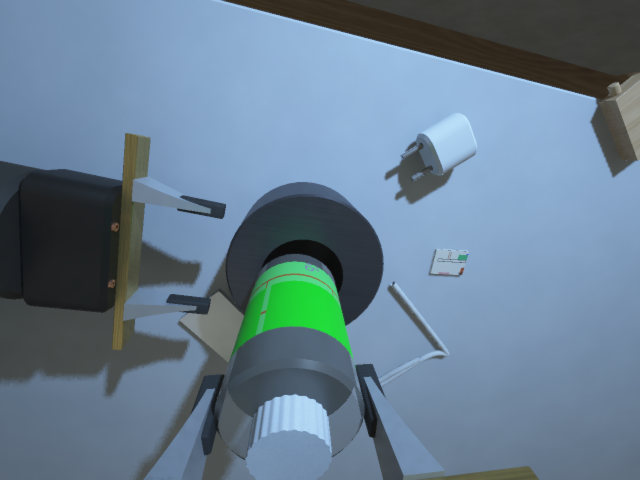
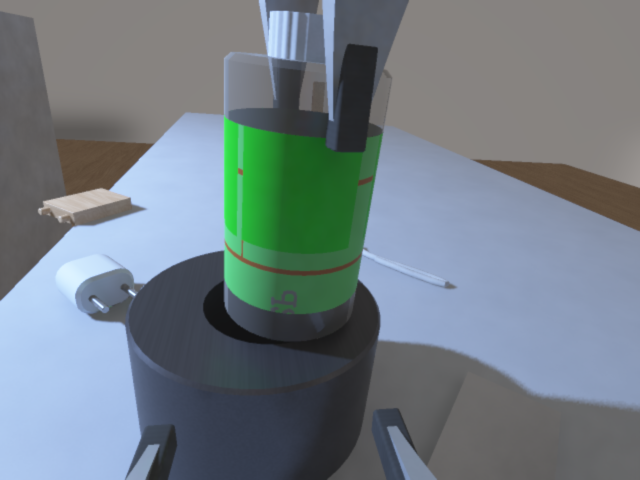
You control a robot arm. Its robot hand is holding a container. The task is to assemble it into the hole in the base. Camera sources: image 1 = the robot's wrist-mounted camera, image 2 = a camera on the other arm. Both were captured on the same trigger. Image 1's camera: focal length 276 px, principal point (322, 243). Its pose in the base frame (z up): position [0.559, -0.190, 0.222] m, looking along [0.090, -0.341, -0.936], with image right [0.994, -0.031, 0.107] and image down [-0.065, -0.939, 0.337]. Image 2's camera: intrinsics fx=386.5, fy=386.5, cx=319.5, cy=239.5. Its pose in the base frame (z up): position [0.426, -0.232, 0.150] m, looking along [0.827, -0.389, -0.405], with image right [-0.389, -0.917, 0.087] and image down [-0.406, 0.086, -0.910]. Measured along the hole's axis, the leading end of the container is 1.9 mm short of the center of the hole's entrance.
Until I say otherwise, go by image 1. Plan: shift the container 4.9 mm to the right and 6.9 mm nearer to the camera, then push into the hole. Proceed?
Yes. It's already straight, so go ahead.
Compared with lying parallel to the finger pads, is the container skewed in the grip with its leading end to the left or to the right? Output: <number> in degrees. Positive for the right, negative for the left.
2.6
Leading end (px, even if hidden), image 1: (295, 289)
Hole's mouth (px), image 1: (302, 278)
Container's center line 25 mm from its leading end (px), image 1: (294, 311)
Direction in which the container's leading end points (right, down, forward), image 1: [-0.07, -0.34, 0.94]
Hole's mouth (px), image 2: (270, 302)
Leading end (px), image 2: (289, 302)
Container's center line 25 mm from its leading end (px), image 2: (293, 250)
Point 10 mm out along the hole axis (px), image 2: (270, 281)
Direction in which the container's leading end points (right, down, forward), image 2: [-0.11, 0.90, 0.43]
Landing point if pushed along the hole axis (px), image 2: (289, 306)
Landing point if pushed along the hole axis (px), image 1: (295, 288)
